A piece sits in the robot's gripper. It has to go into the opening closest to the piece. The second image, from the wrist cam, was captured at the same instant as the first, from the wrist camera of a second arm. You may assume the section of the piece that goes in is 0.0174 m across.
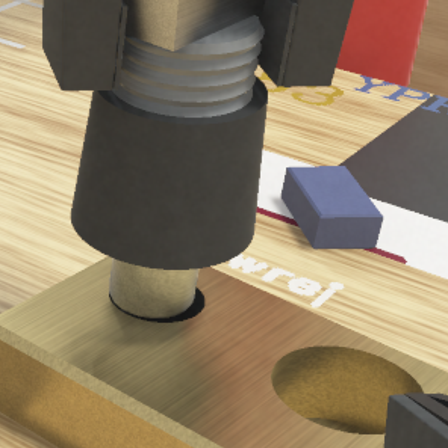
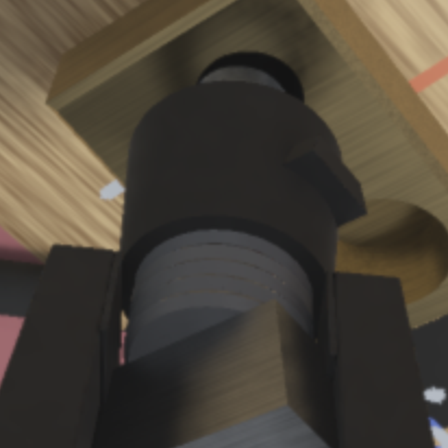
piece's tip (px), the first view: (150, 295)
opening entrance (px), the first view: (156, 296)
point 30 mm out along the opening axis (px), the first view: (175, 163)
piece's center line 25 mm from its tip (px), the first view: (166, 187)
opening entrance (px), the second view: (248, 97)
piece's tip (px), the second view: (239, 103)
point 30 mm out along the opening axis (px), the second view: (242, 206)
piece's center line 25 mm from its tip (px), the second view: (231, 198)
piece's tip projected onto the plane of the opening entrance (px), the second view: (240, 100)
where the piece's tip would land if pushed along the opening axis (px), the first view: (150, 298)
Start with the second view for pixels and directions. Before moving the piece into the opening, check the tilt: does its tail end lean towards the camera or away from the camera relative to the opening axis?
away
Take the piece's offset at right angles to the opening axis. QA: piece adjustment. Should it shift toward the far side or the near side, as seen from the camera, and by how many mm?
Near side, 1 mm
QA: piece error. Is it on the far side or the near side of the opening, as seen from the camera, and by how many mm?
Far side, 1 mm
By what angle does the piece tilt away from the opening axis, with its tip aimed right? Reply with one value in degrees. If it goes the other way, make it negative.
0.7
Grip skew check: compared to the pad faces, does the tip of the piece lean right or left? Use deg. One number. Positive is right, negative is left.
0.7
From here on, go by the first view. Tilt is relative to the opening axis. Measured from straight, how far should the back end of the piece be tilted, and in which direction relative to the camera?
2.6°, away from the camera
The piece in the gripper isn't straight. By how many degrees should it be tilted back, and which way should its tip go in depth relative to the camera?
2.6°, tip toward the camera
